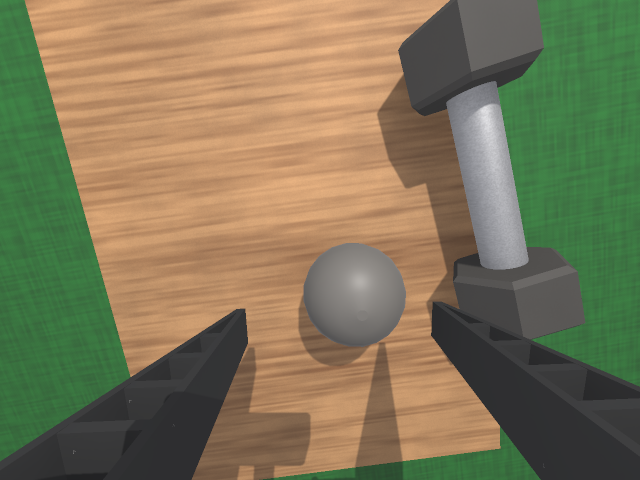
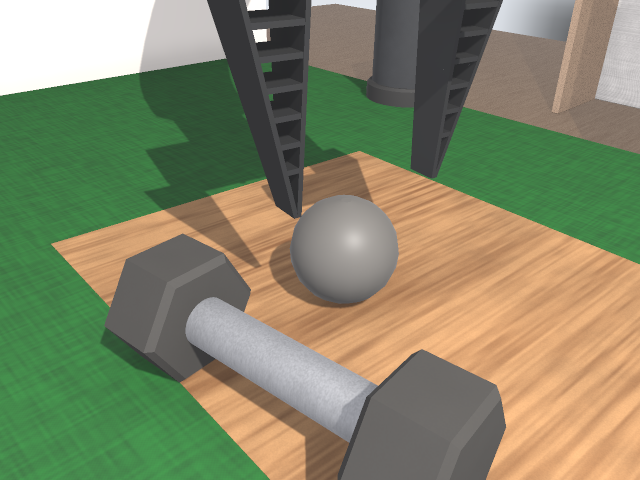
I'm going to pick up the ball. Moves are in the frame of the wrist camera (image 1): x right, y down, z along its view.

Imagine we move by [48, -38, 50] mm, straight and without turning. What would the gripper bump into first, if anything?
The ball
